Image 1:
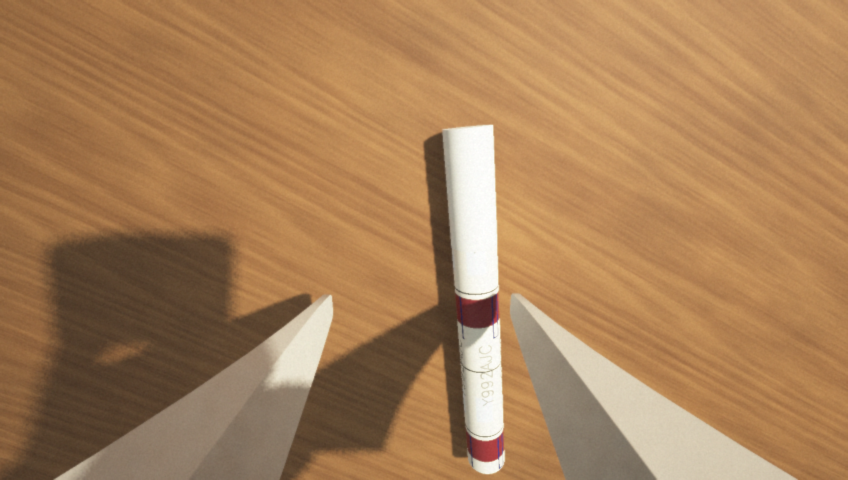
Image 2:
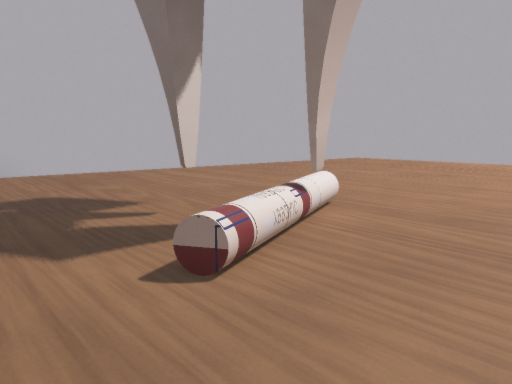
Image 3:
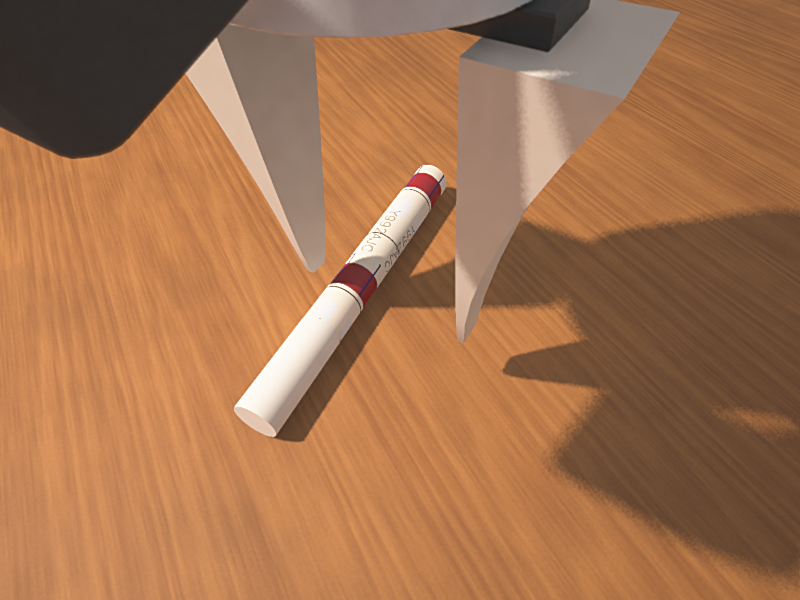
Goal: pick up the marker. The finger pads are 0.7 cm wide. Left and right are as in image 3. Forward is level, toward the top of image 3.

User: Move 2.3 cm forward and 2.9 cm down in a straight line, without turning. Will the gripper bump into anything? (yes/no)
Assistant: yes
